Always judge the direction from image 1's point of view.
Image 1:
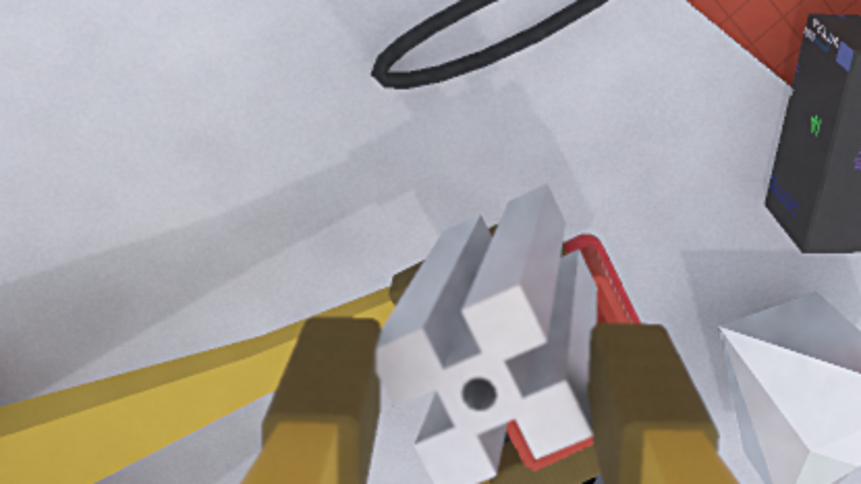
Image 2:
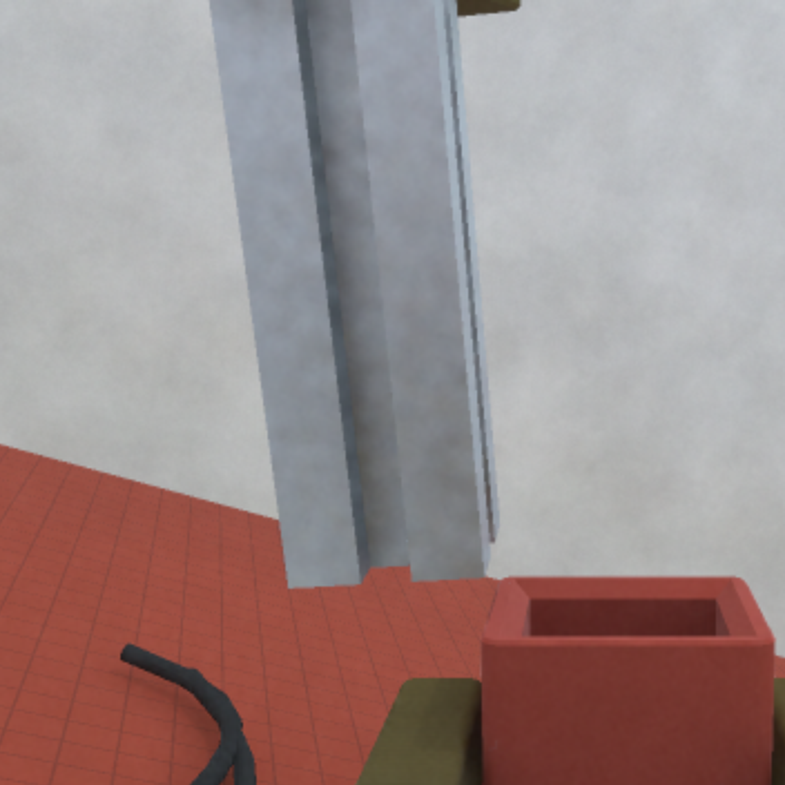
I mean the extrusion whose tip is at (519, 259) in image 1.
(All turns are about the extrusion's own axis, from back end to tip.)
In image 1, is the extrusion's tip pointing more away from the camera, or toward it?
away

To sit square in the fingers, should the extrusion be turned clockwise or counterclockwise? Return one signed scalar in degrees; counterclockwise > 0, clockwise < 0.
-27
